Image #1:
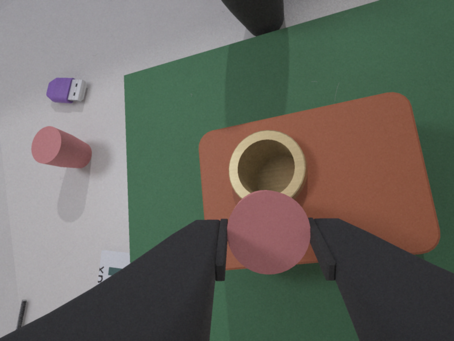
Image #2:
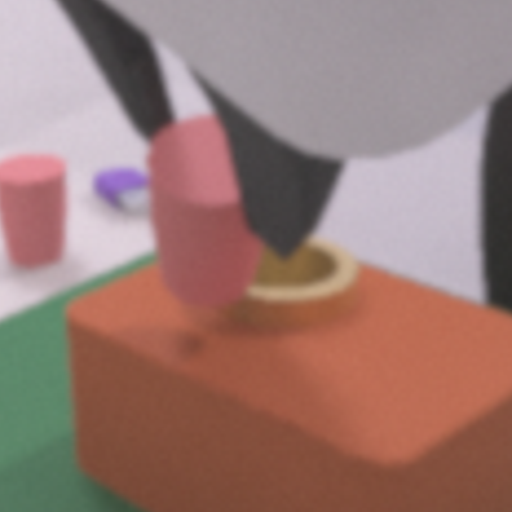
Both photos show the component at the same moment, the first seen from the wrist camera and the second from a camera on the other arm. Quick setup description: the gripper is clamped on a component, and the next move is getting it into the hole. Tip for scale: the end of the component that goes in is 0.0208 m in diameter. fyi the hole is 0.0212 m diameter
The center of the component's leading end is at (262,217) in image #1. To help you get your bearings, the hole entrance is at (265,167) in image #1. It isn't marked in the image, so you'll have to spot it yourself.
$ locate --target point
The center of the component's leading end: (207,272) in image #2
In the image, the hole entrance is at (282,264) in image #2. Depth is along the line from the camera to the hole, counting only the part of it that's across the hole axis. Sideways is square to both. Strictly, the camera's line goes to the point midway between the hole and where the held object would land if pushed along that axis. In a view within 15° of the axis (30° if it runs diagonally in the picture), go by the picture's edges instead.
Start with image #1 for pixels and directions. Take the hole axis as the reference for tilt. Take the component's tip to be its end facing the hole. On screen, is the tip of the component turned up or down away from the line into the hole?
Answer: up
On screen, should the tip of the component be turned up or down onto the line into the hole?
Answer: down
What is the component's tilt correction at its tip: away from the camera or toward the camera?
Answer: The tip needs 20.8° toward the camera.
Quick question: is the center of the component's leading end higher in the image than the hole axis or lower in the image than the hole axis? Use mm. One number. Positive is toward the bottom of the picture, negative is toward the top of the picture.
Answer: 16.2
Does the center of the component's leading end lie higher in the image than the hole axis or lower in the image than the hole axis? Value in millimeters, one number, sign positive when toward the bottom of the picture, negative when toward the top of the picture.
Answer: 16.2
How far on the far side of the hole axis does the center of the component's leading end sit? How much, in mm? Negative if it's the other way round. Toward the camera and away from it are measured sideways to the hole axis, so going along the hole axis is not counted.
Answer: -8.4
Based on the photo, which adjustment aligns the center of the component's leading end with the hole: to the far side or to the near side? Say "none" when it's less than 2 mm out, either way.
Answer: far side
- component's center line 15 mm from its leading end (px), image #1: (265,224)
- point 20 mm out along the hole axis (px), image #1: (249,155)
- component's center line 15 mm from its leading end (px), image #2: (209,214)
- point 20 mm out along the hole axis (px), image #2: (284,165)
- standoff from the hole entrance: 4.1 mm
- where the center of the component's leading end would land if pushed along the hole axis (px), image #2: (207,293)
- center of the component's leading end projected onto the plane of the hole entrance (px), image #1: (265,218)
